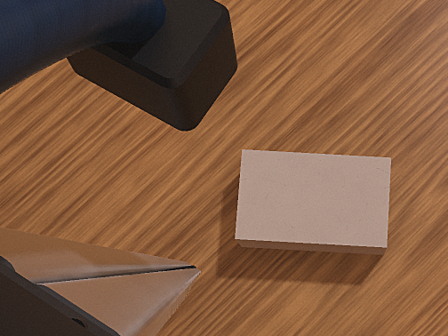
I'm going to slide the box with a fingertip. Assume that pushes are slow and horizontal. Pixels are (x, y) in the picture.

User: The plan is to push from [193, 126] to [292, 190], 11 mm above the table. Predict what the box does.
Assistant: It slides along with almost no turn.

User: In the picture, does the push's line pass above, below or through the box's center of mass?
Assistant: Through it

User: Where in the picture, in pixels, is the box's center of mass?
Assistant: [314, 203]
